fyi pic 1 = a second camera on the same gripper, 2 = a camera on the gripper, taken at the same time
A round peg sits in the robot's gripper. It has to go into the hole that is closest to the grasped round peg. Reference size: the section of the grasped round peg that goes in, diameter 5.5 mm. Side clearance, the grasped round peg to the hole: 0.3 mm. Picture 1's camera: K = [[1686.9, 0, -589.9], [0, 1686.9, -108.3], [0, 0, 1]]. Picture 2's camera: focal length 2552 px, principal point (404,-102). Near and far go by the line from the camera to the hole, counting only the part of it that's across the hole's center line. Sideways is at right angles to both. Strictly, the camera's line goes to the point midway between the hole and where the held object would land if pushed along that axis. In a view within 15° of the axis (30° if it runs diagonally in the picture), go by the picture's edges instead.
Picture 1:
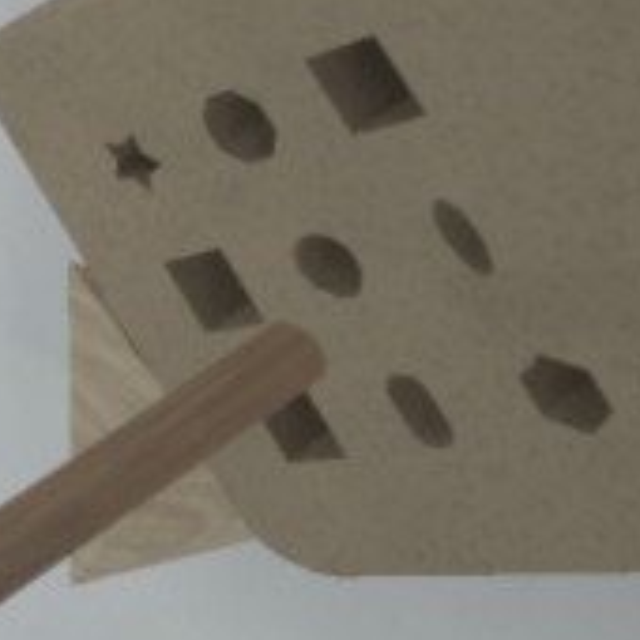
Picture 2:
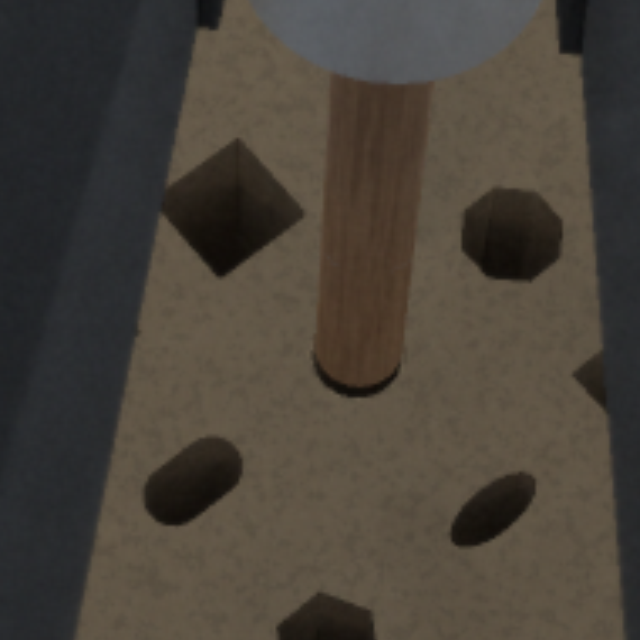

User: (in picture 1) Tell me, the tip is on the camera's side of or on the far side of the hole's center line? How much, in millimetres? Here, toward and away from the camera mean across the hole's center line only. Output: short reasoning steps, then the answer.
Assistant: Picture 1: tip at (299,348), hole at (327,266)
Picture 2: tip at (358,350), hole at (357,353)
Let g be the gap along the axis, d the offset away from picture 1's camera, and s the offset downward in picture 1
s ≈ 3.7 mm
In picture 1 it looks 6.4 mm out along the axis: 0.71 g + 0.7 d - 0.01 s = 6.4
In picture 2 it looks 0.1 mm across the axis (right is positive): -0.89 d - 0.46 s = 0.1
Solving: g = 11.1 mm, d = -2.0 mm
So: Camera's side, 2.0 mm

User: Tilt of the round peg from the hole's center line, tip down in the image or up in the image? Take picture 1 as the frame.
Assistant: Down

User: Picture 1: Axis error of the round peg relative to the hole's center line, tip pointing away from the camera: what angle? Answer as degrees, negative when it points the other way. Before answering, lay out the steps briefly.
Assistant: If it were straight, the round peg would be seen about 48° from end-on
It's seen about 49° from end-on
Its rear end leans 49 - 48 = 1° away from the camera, so its tip points towards the camera
So: -1

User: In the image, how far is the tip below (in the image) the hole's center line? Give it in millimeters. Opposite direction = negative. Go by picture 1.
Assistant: 3.7

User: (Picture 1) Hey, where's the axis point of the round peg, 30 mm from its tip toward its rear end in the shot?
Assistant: (52,518)

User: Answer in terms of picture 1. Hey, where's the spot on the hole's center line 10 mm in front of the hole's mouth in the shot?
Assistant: (260,318)

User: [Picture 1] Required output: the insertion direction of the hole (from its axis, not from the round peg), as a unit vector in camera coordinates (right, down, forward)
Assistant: [0.82, -0.35, 0.44]

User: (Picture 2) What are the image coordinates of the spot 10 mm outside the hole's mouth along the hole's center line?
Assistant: (361,295)

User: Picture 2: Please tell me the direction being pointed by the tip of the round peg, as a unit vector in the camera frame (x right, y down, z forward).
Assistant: [-0.05, 0.57, 0.82]

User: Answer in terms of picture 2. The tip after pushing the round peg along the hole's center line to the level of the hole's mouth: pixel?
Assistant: (353,411)

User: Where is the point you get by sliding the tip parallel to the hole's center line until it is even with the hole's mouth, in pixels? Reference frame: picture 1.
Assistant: (373,289)

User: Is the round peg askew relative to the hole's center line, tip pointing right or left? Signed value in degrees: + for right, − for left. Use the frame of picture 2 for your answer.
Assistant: 0

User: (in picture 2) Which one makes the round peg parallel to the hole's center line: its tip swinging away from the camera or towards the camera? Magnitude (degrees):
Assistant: Away, 3°

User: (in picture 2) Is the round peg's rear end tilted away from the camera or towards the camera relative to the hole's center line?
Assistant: Away
